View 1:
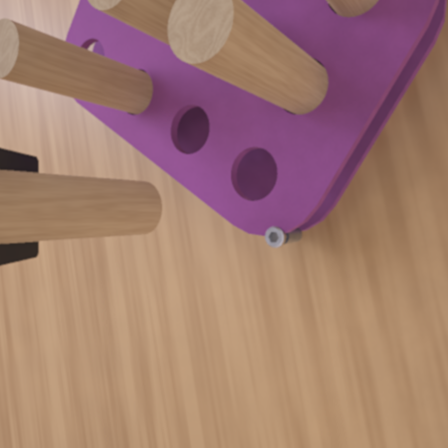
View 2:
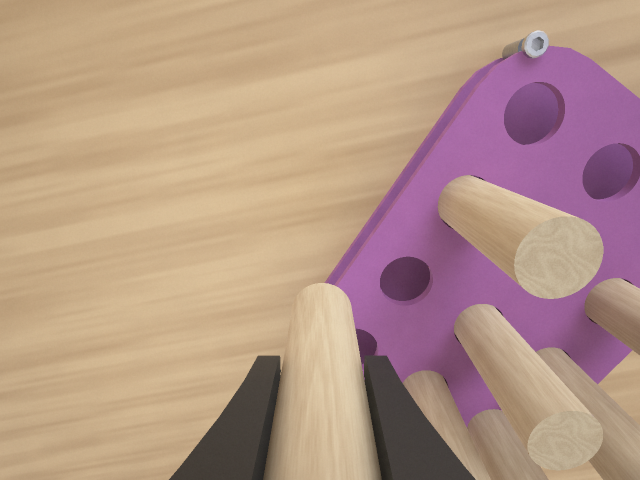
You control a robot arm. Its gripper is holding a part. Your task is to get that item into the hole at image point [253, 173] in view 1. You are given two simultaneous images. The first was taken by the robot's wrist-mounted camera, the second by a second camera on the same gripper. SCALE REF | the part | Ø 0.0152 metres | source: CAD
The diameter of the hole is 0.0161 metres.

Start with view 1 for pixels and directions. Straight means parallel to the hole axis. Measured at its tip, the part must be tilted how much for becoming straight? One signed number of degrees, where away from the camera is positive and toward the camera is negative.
+2°
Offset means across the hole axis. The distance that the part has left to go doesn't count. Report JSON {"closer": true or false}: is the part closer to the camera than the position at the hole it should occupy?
{"closer": false}
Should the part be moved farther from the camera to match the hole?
No
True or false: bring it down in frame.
False
